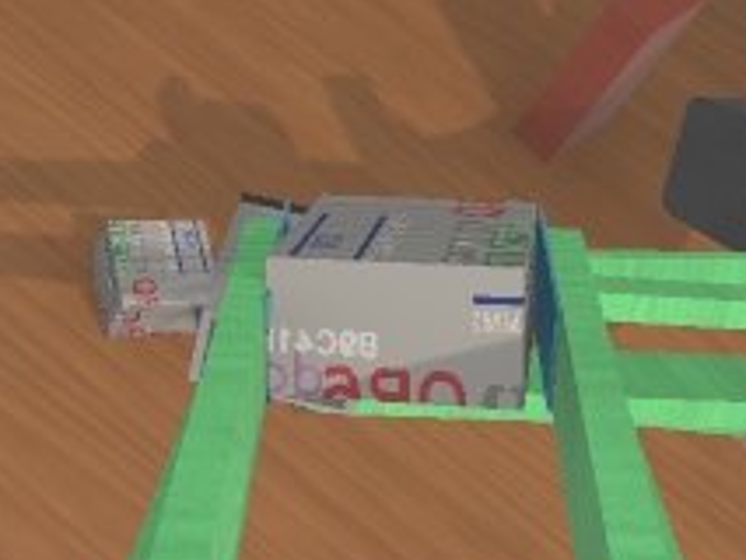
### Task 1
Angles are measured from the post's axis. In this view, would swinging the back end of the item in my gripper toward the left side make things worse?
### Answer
Yes
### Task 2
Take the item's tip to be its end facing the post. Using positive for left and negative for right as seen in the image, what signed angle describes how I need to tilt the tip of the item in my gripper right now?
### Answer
9°
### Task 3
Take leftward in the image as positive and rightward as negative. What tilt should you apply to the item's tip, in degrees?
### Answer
9°
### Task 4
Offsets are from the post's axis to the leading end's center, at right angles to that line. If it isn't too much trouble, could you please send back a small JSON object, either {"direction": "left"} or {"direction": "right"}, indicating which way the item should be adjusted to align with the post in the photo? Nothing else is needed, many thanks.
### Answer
{"direction": "left"}
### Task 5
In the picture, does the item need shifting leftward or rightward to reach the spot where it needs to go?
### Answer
It needs shifting leftward.
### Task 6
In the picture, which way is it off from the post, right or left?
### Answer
right
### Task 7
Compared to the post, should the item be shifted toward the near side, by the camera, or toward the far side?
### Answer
Toward the far side, 22.3 mm.
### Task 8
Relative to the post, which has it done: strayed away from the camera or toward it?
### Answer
toward
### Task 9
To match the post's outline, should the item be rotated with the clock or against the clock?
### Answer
with
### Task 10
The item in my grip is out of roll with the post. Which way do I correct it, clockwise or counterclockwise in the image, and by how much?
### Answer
Clockwise, by 14°.
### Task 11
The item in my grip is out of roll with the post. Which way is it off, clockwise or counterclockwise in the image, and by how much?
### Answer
Counterclockwise, by 14°.
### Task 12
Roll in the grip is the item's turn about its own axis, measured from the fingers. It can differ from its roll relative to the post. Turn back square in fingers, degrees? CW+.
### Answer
+2°
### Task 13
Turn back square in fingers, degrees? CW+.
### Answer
+2°
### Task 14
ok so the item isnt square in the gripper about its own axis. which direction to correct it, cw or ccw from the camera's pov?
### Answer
cw
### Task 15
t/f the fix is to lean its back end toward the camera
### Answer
false
